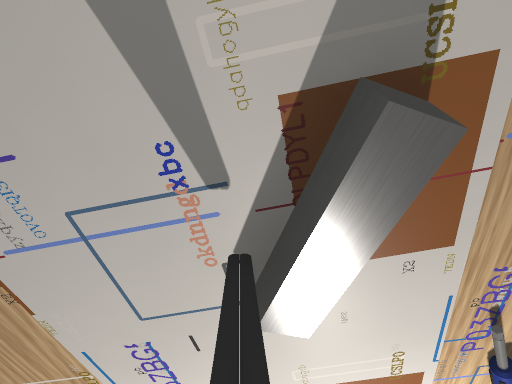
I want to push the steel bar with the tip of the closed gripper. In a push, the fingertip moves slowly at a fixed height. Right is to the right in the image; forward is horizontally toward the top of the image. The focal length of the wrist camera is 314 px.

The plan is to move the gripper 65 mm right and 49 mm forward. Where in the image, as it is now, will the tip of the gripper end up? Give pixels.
(409, 160)

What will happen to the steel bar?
It slides, and turns clockwise by about 20° (seen from above).

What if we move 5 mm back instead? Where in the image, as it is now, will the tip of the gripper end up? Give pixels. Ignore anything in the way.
(240, 265)

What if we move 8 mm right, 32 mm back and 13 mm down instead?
(255, 279)

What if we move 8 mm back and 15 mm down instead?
(240, 247)

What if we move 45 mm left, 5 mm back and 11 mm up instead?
(135, 288)
